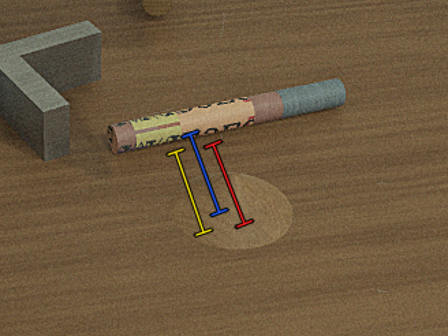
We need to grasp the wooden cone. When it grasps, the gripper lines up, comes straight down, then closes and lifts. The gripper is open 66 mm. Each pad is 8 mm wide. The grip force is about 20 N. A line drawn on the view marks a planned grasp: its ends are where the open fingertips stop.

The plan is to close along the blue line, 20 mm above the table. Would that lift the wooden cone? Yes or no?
No
